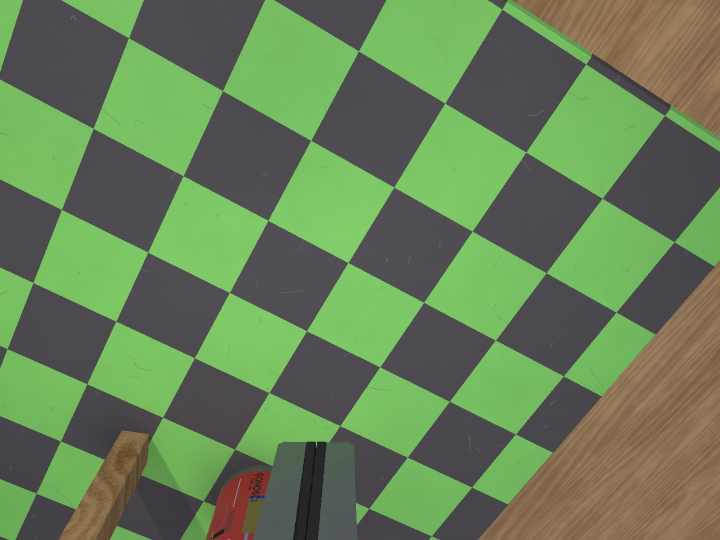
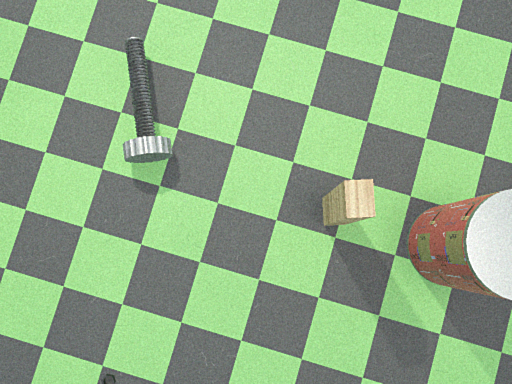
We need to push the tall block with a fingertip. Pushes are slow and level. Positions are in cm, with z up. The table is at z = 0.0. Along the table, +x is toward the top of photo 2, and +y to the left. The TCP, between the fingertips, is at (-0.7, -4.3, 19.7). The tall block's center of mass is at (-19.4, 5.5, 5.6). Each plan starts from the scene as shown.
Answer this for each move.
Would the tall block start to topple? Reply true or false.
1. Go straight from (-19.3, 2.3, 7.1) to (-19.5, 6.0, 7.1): true
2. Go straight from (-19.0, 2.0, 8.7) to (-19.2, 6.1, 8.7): true
